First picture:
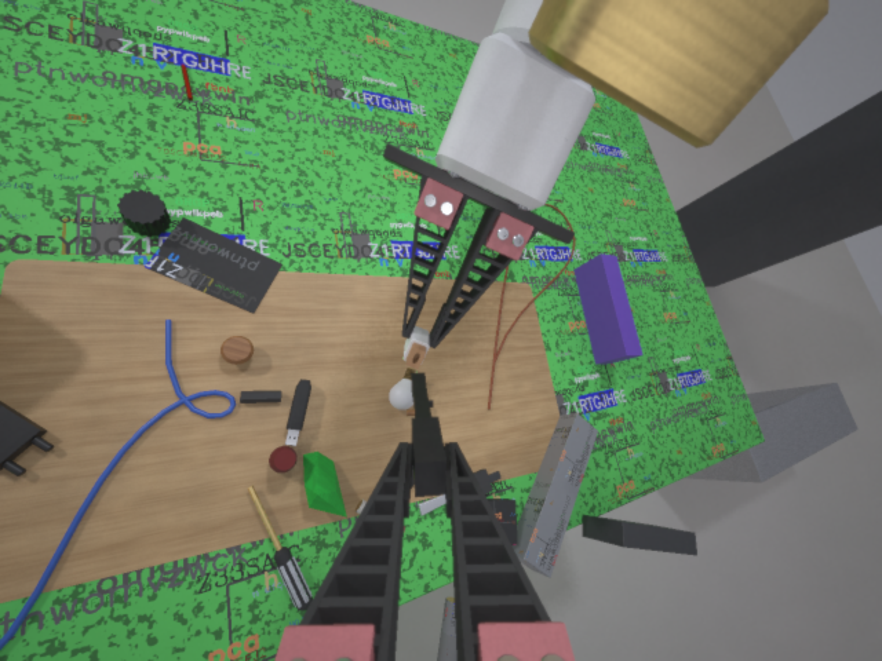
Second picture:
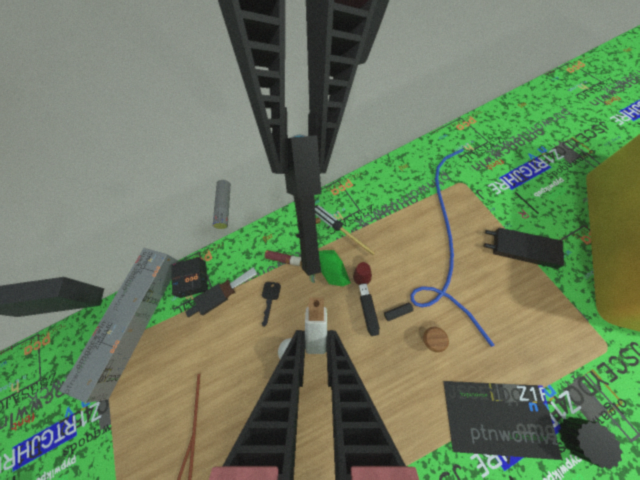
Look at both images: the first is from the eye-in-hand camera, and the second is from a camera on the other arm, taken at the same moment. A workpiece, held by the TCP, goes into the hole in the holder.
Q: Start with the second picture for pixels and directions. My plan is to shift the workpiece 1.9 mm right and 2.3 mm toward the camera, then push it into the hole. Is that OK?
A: No. Swing the workpiece's back end 5° right, pivoting on its leading end. Turn it 22° clockwise, as seen from its back end. Then make that move, and guide it straight in.
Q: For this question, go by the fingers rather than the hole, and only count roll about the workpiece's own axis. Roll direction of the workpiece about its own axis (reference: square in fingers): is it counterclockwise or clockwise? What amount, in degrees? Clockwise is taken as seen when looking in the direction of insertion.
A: Hard to tell from this view: probably between 27° clockwise and 6° counterclockwise. A closer look or another angle would help.
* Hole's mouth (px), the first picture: (415, 358)
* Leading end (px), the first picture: (417, 374)
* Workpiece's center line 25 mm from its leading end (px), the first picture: (421, 407)
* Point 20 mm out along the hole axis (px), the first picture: (414, 379)
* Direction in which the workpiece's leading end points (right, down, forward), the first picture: [-0.13, -0.43, 0.89]
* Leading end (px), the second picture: (312, 280)
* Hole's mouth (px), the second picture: (316, 303)
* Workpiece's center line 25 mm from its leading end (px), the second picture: (307, 229)
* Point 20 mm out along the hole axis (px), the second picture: (316, 264)
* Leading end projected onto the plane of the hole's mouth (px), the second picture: (312, 300)
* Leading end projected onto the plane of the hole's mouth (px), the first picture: (417, 363)
